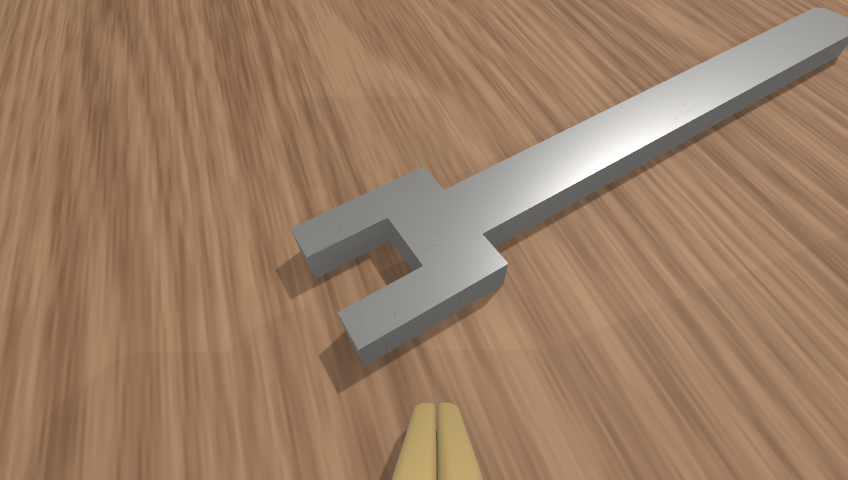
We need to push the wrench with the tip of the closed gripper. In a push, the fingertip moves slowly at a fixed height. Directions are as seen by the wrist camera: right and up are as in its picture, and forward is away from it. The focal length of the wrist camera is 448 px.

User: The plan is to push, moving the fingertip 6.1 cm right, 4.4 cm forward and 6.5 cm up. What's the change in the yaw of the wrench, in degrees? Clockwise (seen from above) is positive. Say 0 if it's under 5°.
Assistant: 0
